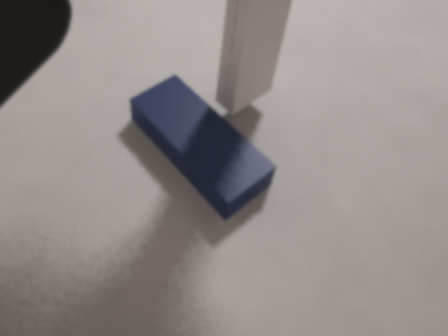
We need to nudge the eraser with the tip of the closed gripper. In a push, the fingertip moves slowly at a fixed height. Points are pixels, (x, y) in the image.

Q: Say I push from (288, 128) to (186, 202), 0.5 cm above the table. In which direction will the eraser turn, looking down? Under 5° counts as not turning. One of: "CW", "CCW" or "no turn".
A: CW
